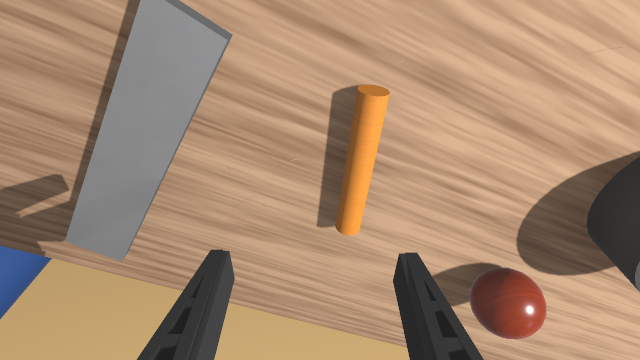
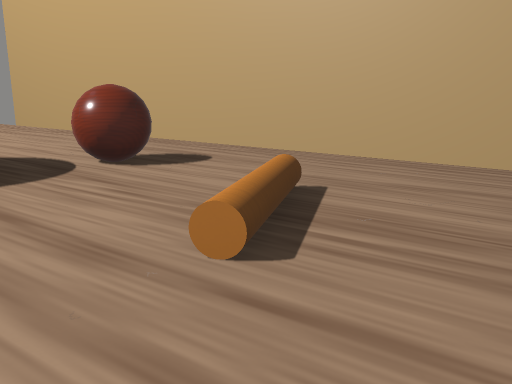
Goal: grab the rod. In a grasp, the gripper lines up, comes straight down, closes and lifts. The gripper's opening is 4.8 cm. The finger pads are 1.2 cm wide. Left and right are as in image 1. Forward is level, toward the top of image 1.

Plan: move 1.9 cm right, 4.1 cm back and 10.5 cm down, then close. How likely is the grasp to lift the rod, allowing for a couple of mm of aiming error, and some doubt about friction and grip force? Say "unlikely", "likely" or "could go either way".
unlikely

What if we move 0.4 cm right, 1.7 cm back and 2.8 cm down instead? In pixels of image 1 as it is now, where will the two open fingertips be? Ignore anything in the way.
(264, 237) and (386, 239)

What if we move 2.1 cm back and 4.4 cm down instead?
(261, 217) and (370, 219)

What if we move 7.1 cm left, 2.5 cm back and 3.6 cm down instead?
(93, 236) and (206, 238)

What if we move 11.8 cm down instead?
(275, 105) and (358, 107)

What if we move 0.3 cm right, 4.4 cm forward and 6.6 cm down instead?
(260, 50) and (387, 53)

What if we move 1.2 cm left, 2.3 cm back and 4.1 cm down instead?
(233, 226) and (343, 228)
